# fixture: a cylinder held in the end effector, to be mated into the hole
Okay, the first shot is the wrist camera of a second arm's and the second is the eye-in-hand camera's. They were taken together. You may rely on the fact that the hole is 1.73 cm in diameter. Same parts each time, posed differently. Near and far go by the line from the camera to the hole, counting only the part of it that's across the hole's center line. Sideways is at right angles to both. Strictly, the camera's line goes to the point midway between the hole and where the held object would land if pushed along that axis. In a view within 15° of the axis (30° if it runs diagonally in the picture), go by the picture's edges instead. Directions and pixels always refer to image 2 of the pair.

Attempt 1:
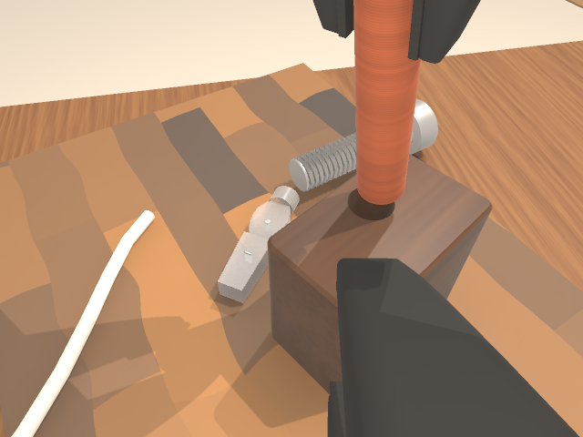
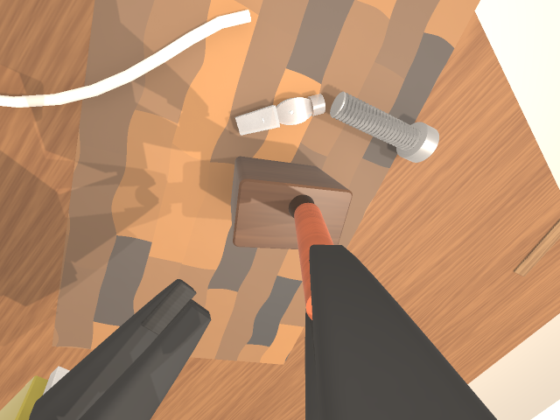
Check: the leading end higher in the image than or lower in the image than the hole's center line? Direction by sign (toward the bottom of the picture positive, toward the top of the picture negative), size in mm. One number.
2
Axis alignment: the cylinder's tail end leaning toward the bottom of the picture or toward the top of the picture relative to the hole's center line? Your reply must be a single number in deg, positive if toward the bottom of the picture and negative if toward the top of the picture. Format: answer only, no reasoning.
-1.7

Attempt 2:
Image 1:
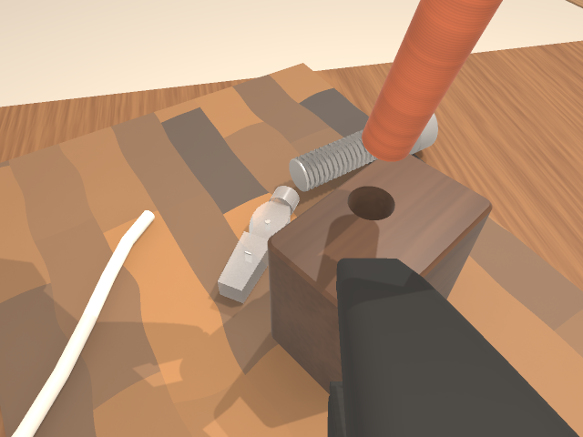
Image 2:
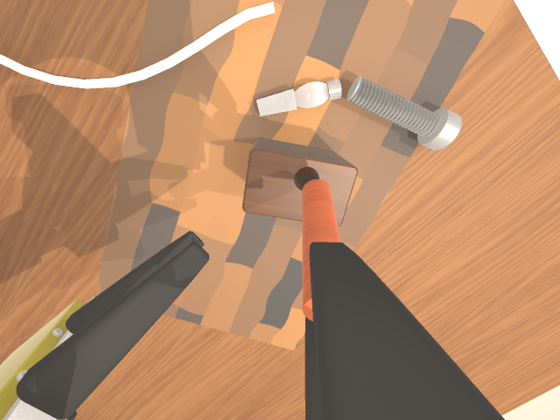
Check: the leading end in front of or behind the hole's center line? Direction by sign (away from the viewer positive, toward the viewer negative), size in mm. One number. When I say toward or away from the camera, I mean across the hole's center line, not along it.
1
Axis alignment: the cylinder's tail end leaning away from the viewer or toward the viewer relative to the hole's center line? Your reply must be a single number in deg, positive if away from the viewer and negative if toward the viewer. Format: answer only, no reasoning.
9.4

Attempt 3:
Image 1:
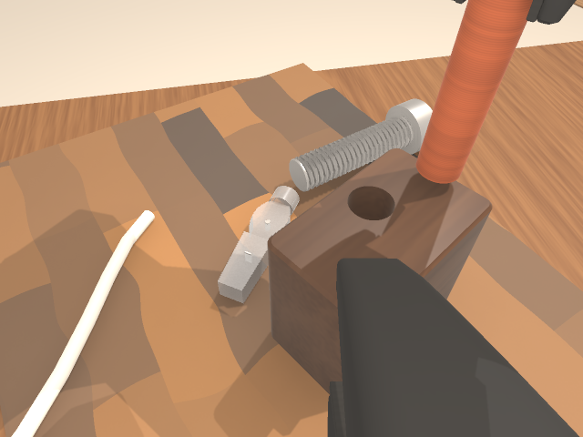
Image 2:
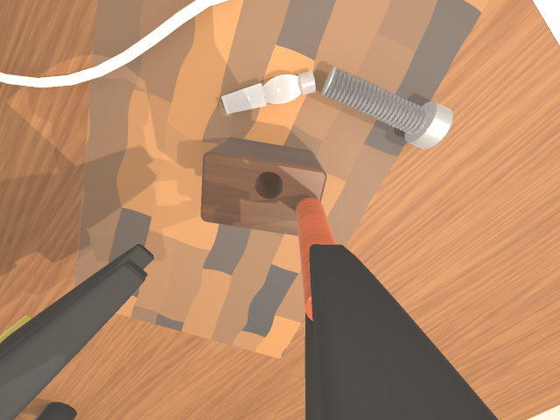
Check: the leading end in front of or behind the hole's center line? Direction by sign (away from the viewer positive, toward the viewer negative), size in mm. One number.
15
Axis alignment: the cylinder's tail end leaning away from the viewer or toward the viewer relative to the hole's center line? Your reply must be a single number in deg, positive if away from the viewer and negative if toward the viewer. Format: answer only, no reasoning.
1.6
